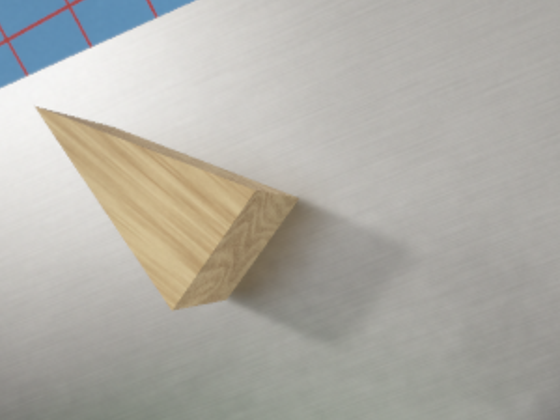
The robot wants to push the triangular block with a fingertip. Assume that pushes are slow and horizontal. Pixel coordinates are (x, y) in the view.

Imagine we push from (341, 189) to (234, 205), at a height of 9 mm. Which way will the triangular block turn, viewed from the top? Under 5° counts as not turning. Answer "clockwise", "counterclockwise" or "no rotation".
no rotation
